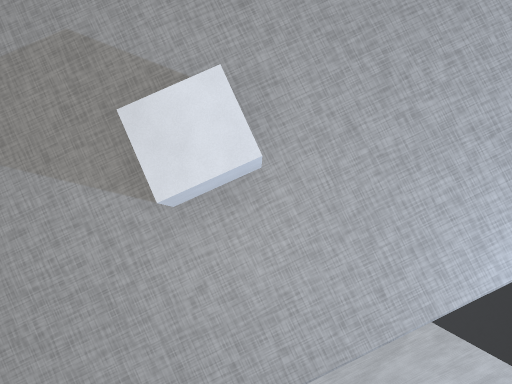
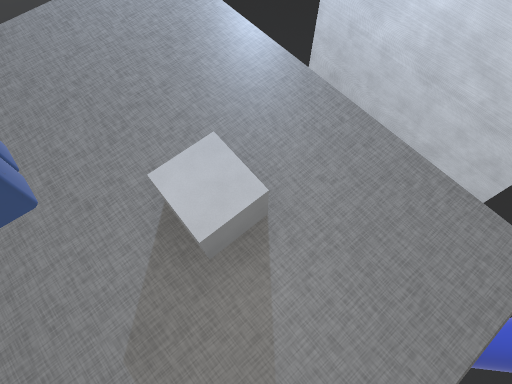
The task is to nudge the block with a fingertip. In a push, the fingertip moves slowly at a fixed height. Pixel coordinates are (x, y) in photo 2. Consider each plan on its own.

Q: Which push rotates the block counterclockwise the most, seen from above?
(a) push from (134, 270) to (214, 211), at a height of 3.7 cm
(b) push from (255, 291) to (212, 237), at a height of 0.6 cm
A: (a)

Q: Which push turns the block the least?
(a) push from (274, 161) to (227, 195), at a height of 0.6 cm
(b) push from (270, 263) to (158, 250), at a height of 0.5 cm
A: (a)

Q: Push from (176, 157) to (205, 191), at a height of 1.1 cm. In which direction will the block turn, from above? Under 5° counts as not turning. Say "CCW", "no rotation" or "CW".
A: no rotation

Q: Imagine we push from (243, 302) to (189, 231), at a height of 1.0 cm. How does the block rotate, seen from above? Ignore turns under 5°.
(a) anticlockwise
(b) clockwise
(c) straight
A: b

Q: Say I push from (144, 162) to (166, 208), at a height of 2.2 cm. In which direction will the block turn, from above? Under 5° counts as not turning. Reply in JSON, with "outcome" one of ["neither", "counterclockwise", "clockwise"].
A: {"outcome": "counterclockwise"}

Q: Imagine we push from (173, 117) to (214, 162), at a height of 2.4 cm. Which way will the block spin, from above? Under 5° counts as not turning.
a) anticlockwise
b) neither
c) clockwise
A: c

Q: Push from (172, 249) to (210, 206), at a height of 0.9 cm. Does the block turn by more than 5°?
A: No

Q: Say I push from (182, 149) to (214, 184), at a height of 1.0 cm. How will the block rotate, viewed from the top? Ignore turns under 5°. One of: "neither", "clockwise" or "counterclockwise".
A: clockwise

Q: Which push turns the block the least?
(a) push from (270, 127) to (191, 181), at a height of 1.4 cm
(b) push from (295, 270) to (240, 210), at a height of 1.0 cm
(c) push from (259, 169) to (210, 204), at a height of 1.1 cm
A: (c)
